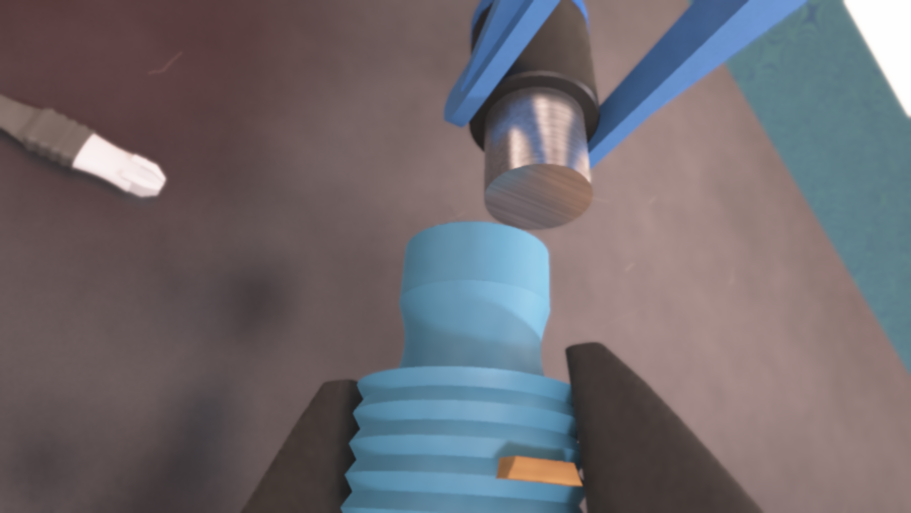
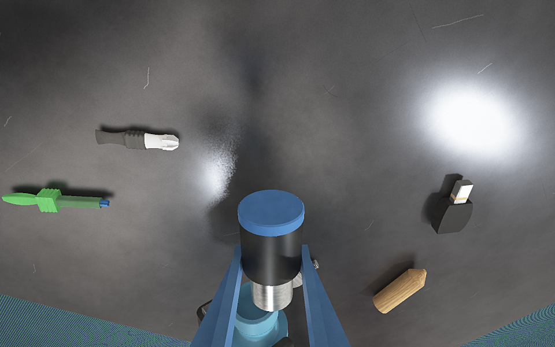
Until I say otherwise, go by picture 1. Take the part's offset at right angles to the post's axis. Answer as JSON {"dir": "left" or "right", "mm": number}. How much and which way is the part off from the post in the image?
{"dir": "left", "mm": 12}

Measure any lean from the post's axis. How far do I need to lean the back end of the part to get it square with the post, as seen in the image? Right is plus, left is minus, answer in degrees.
2°

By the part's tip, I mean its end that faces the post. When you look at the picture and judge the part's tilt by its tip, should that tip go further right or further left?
The tip should go further left.

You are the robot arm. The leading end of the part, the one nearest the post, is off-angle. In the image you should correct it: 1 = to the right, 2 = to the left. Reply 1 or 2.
2

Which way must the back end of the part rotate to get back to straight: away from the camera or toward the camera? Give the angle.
Toward the camera, 6°

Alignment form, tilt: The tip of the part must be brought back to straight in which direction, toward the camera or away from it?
The tip must be brought back 6° away from the camera.

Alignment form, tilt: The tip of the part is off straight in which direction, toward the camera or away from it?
The tip is off straight by 6° toward the camera.
